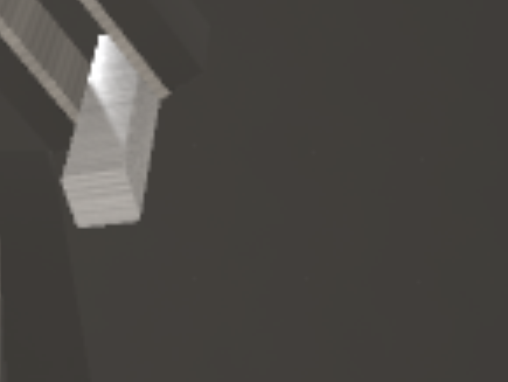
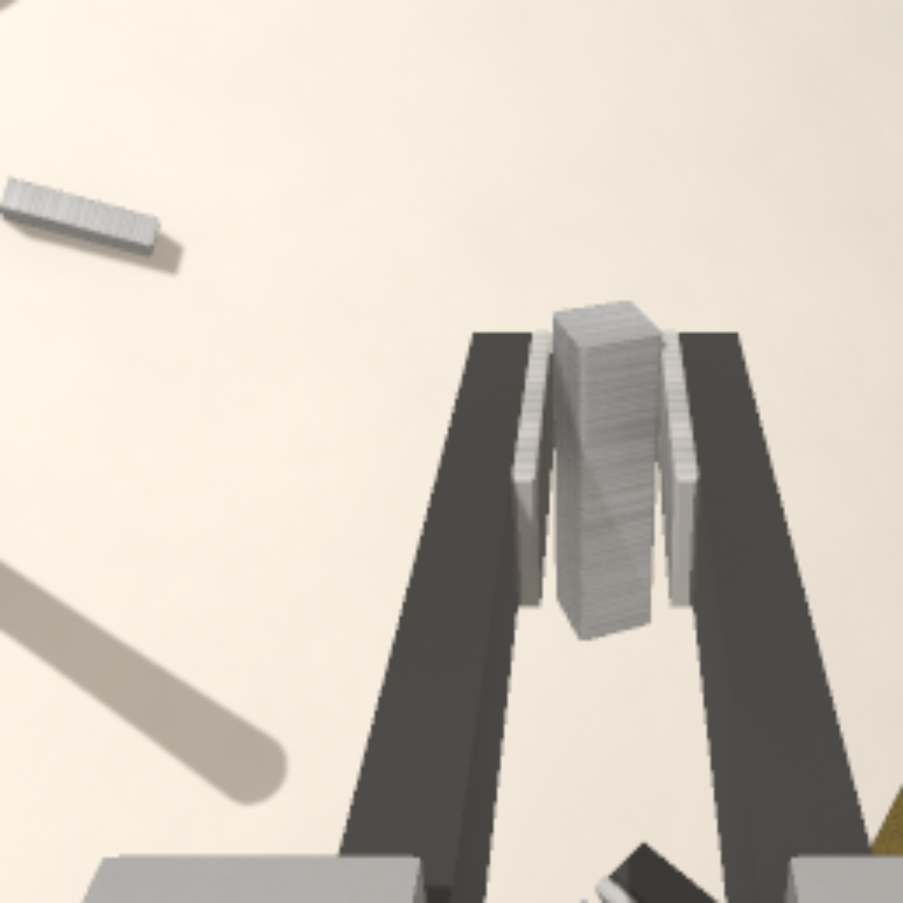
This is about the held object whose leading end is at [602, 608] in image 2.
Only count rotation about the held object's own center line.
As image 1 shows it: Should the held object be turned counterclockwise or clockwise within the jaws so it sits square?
counterclockwise

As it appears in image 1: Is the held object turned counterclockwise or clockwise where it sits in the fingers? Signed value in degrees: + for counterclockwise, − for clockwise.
-22

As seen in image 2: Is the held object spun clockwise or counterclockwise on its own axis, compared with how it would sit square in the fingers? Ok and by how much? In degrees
22° counterclockwise
